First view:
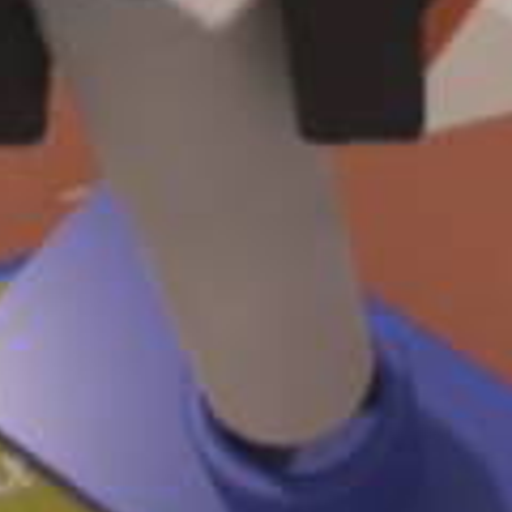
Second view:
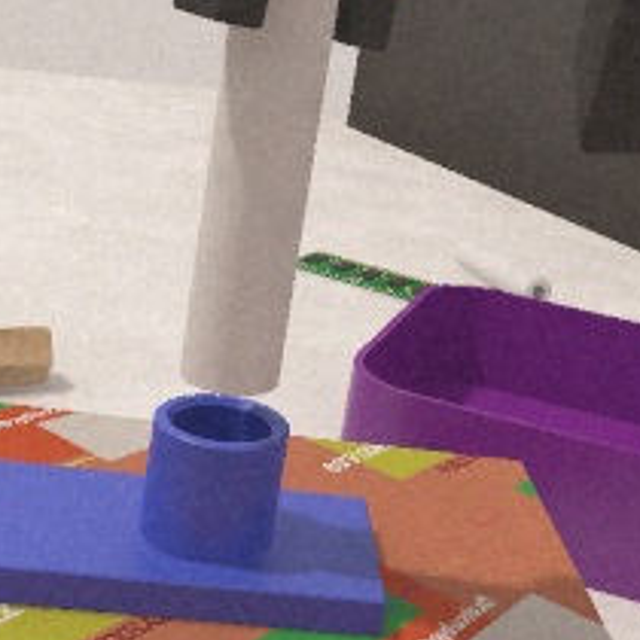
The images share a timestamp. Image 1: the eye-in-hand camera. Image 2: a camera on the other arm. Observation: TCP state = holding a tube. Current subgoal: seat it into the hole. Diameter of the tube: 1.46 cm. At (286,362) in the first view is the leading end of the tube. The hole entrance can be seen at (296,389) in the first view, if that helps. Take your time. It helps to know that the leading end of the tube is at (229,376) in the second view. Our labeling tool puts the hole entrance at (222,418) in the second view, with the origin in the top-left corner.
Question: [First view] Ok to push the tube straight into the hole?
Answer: Yes. It's lined up and straight, so guide it straight in.
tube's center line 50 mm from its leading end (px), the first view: (184,57)
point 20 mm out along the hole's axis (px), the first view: (265,296)
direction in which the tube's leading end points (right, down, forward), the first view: [0.08, 0.44, 0.90]
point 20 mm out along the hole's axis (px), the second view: (242,289)
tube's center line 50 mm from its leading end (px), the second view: (279,37)
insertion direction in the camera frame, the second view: [-0.16, 0.97, 0.19]
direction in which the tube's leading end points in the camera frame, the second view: [-0.16, 0.97, 0.19]
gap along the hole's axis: 6.6 mm
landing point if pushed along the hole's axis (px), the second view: (223,419)
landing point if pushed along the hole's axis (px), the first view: (295,390)
